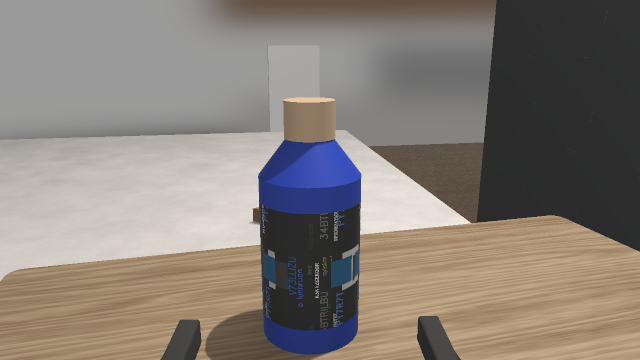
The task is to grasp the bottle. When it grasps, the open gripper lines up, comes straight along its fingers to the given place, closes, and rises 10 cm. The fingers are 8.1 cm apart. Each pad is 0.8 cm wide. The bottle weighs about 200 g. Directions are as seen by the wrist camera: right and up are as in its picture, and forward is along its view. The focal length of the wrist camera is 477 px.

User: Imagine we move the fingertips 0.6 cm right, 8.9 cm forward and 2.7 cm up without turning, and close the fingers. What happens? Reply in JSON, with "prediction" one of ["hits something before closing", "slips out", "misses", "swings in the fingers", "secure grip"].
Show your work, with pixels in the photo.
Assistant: Open fingertips: [252, 232] and [396, 230]
Their height above the table: 6.4 cm
Way in: clear.
The fingers overlap it by 2.3 cm from their tips.
Width at the pads: 5.5 cm
Once gripped, the pads press on it about 15° from head-on.
Weight: about 200 g
Center of mass: [310, 238]
The pads can hold that.
Answer: {"prediction": "secure grip"}
